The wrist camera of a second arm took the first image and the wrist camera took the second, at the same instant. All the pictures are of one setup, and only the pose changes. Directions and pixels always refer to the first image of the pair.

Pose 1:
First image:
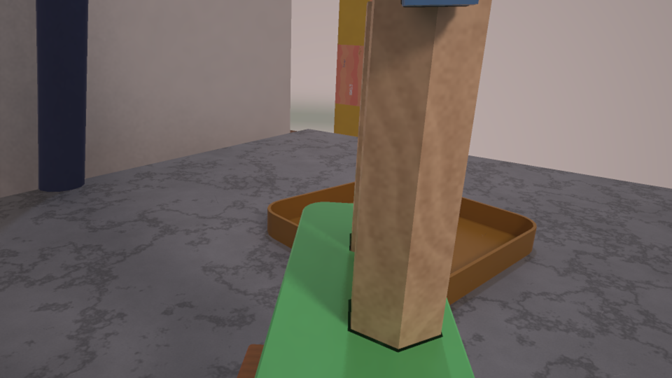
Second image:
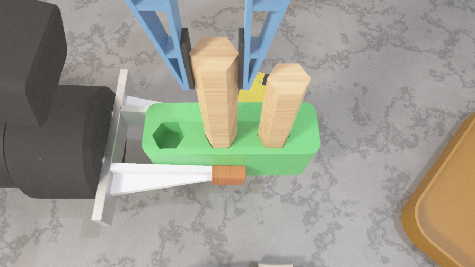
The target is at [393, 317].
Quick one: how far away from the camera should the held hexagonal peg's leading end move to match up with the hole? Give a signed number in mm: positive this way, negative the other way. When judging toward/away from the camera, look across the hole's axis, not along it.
-0.1

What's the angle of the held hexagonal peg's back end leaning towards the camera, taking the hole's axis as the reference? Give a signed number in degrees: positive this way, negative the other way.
-0.2
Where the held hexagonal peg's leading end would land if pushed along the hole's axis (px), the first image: [393, 316]
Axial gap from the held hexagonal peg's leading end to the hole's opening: 0.2 mm

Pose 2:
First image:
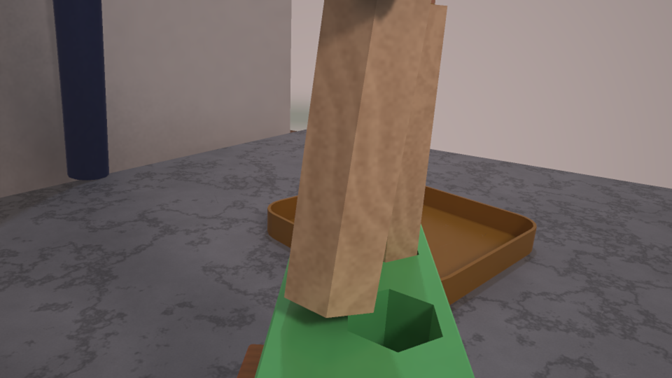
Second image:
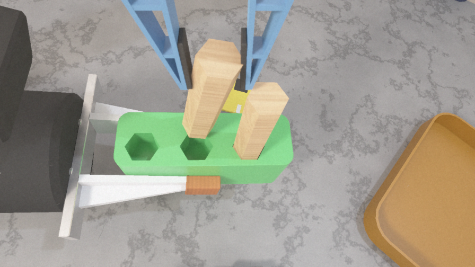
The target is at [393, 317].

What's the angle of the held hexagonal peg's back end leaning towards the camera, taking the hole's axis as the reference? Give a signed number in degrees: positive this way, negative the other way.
-7.2
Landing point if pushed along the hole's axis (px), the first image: [330, 311]
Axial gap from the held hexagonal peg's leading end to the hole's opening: 4.1 mm

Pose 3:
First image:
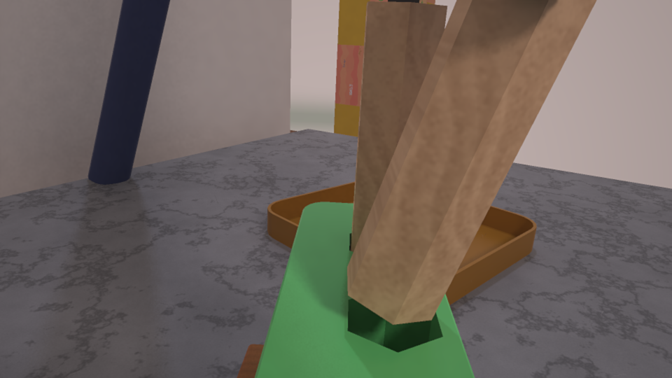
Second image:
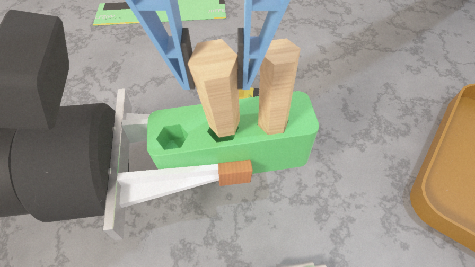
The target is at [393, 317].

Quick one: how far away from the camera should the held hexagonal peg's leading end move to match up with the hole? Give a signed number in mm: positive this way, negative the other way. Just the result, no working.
-1.2
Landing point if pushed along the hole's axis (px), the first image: [385, 312]
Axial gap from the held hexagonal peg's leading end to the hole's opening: 4.7 mm

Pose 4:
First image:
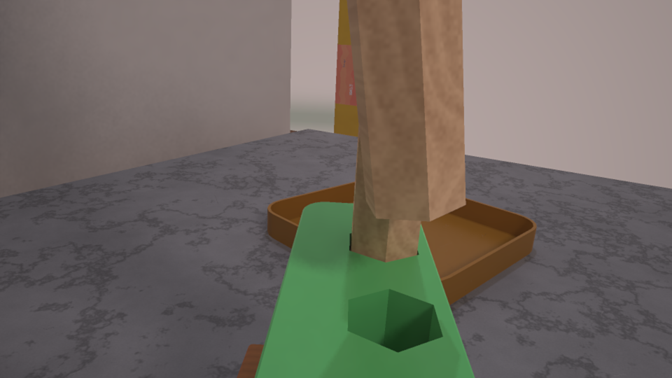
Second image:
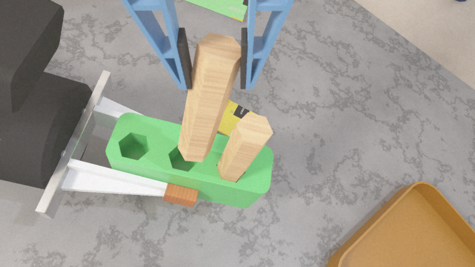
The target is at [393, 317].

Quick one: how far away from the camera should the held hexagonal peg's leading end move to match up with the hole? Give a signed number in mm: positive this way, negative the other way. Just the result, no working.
-5.9
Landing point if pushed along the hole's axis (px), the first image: [402, 302]
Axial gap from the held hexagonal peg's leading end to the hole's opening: 22.8 mm

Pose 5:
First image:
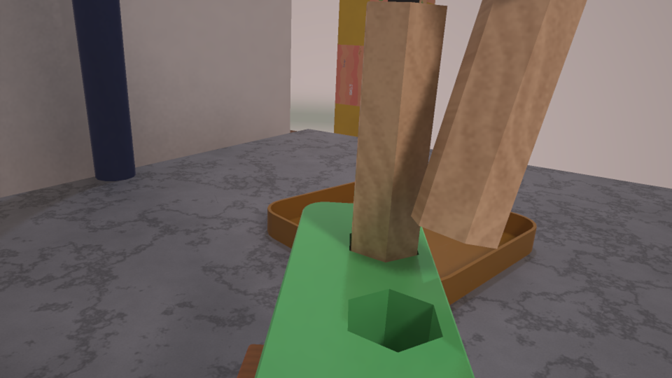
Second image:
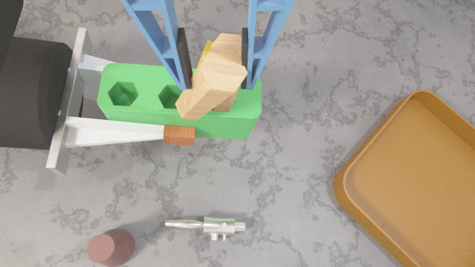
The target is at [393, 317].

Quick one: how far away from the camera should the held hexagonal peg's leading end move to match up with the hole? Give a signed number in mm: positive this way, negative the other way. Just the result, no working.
-15.3

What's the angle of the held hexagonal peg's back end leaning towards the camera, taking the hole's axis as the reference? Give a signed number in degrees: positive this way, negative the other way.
-14.3
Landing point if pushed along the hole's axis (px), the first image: [443, 286]
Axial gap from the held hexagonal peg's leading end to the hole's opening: 13.8 mm
